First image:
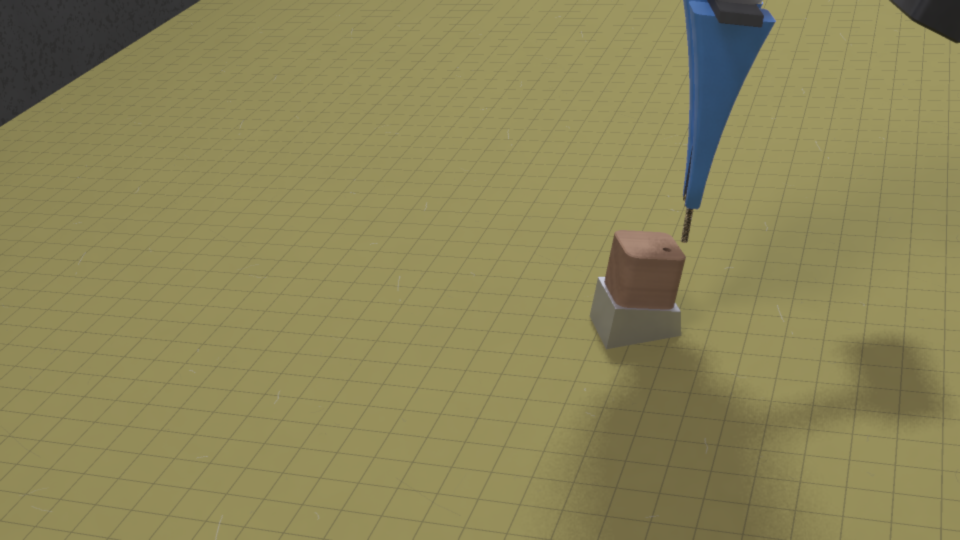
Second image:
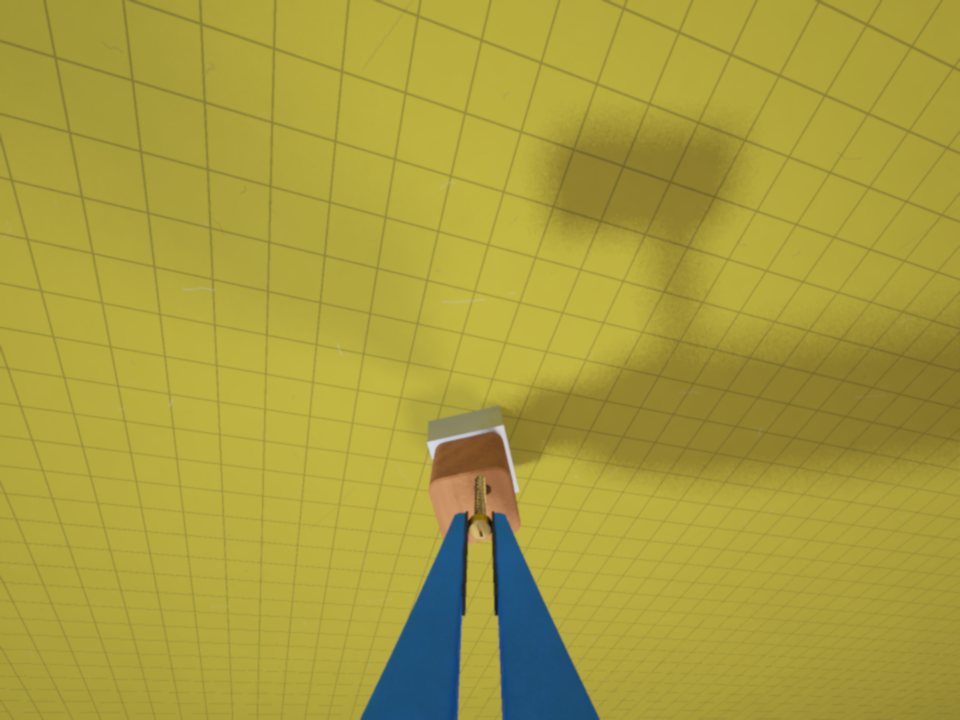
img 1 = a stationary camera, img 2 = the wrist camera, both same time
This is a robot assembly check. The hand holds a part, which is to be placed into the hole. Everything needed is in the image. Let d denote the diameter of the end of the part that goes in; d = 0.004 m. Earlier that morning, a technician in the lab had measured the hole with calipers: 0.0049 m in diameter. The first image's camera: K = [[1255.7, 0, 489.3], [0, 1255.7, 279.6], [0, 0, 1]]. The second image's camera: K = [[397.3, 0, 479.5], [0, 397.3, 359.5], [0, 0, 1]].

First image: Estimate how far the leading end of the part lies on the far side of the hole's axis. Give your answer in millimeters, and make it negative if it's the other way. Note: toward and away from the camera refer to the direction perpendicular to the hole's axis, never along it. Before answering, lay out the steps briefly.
The first image: leading end at [684, 241], hole at [667, 249]
The second image: leading end at [480, 478], hole at [485, 489]
Let g be the gap along the axis, d the offset away from the first image's camera, and s the offset to the right in the first image
s ≈ 7.7 mm
In the first image it looks 6.1 mm out along the axis: 0.92 g + 0.4 d = 6.1
In the second image it looks -1.8 mm across the axis (right is positive): -0.97 d + 0.24 s = -1.8
Solving: g = 5.0 mm, d = 3.8 mm
Answer: 3.8
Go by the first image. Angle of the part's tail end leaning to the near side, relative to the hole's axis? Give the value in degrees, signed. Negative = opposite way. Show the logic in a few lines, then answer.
Leading end at [684, 241]
10 mm back along its center line: [687, 224]
If it were straight, that would be at [688, 224]
The difference has a component of 0.1 px to the far side
At about 0.73 px/mm, that's 0.1 / 0.73 = 0.1 mm
Its tail end leans asin(0.1 / 10) = 1° that way, so its leading end points to the near side
Answer: -1
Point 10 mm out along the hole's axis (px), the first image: [671, 232]
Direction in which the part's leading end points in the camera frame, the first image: [-0.10, 0.90, 0.42]
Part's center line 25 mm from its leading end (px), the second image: [480, 527]
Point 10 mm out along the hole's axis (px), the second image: [486, 505]
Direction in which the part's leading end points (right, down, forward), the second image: [0.00, -0.34, 0.94]
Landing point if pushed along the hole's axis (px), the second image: [479, 471]
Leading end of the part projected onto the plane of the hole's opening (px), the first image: [682, 250]
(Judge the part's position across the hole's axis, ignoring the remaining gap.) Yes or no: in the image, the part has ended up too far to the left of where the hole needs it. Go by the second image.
Yes
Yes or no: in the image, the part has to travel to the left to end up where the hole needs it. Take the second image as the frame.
No
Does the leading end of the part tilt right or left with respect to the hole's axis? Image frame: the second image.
Right
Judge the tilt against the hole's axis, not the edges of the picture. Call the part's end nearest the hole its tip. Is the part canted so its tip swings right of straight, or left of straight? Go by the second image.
Right
